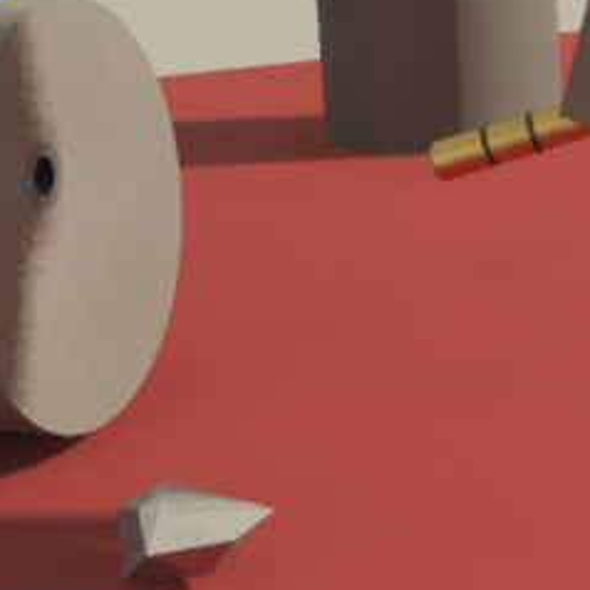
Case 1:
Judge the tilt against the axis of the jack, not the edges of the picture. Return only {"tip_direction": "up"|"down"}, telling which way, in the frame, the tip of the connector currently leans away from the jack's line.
{"tip_direction": "down"}
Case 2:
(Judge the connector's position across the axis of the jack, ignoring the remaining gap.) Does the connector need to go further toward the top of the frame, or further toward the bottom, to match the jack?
Further toward the bottom
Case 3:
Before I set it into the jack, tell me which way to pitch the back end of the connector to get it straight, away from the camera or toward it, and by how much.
Toward the camera by 3°
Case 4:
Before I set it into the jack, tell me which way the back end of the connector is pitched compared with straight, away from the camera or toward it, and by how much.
Away from the camera by 3°
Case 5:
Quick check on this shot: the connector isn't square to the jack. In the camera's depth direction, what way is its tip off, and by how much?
Toward the camera, 3°
